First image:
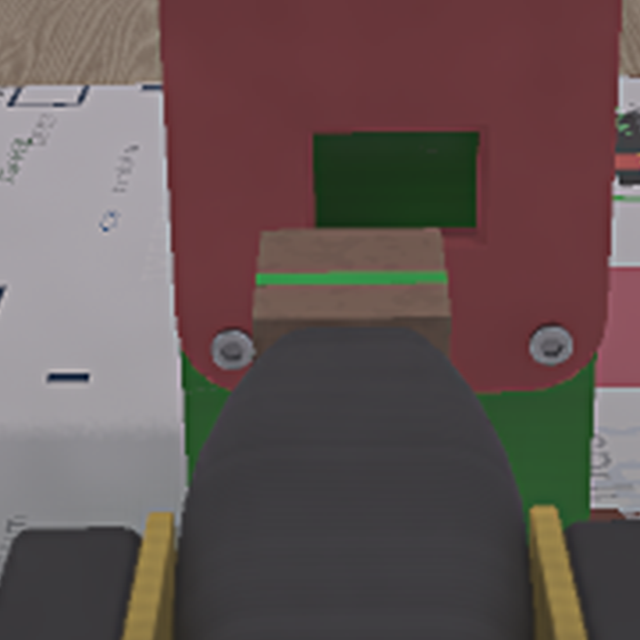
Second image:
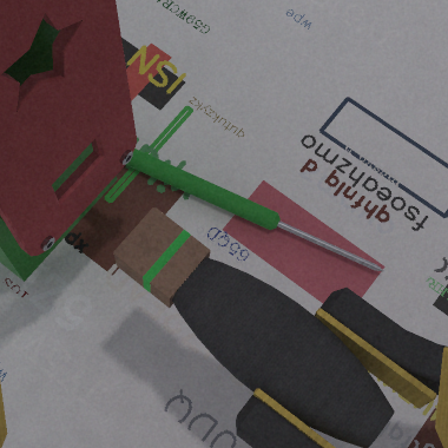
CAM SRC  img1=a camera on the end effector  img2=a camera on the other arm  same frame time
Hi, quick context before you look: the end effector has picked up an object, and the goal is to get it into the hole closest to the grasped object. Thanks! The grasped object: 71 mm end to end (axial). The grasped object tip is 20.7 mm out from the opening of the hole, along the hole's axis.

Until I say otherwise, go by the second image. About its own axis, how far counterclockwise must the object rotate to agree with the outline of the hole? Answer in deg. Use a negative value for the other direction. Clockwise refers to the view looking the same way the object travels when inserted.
0
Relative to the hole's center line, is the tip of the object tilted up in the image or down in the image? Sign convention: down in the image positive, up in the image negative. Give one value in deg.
-1
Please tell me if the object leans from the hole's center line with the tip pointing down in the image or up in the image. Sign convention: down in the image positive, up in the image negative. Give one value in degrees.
-1
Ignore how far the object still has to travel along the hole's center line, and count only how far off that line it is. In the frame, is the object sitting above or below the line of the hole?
Below
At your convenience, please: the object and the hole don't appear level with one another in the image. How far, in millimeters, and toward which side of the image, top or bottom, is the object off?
Toward the bottom, 4 mm
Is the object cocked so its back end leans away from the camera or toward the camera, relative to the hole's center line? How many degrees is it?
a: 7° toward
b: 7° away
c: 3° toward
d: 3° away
d
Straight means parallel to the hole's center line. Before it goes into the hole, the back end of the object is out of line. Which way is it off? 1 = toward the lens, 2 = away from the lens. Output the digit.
2
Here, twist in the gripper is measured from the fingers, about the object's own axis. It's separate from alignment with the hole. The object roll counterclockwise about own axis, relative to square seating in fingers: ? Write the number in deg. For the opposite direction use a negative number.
0
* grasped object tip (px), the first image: (351, 279)
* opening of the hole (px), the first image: (396, 187)
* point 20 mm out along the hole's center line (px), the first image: (403, 268)
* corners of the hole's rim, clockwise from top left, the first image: (312, 135), (480, 133), (478, 238), (314, 241)
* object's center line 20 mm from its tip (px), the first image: (352, 396)
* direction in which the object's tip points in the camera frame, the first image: [0.00, -0.45, 0.90]
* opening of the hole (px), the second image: (78, 170)
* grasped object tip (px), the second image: (134, 235)
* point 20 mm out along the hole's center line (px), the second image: (143, 219)
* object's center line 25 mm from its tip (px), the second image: (217, 301)
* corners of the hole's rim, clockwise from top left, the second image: (97, 138), (102, 157), (60, 202), (53, 185)
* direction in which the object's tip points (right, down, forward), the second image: [-0.78, -0.61, 0.13]
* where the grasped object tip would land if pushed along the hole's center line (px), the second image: (67, 184)
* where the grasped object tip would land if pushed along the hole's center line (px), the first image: (350, 195)
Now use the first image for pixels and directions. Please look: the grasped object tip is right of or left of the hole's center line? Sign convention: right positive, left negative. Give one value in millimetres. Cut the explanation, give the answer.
-4
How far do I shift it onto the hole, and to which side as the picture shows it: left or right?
4 mm to the right
